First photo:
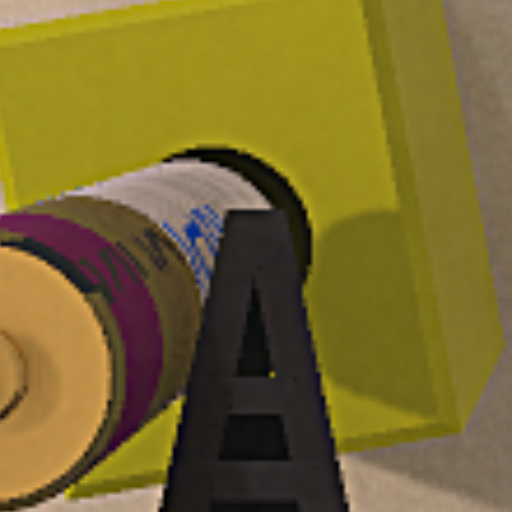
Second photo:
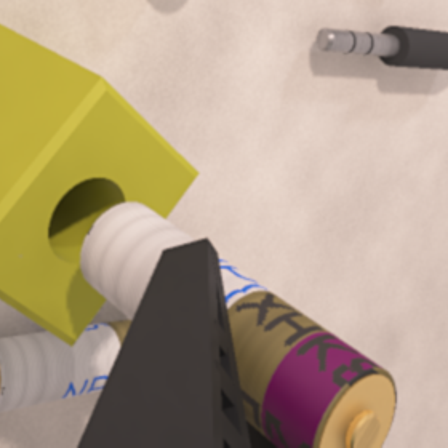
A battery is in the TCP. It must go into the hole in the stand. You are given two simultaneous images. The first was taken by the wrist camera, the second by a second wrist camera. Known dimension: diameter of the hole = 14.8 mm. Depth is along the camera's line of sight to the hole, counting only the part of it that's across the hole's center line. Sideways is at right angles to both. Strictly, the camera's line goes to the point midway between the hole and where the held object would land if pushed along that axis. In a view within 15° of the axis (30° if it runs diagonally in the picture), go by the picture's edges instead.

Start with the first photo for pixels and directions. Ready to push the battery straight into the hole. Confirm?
Yes. It's lined up and straight, so slide it straight in.

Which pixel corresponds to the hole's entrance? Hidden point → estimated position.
(214, 244)

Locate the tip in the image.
(188, 260)

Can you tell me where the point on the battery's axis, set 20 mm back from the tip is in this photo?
(122, 296)

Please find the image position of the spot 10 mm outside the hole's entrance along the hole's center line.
(186, 259)

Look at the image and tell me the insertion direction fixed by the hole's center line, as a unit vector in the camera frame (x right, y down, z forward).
[0.01, -0.09, 1.00]

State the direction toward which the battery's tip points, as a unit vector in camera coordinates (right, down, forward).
[0.00, -0.09, 1.00]

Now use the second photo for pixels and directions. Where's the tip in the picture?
(118, 244)

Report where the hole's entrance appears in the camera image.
(88, 220)

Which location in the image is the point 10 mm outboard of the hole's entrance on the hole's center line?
(121, 245)

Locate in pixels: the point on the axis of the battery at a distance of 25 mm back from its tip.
(220, 322)

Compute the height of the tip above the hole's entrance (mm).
9.4

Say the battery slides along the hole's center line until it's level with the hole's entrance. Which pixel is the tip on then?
(87, 221)

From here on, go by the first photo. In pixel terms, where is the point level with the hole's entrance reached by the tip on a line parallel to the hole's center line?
(214, 246)
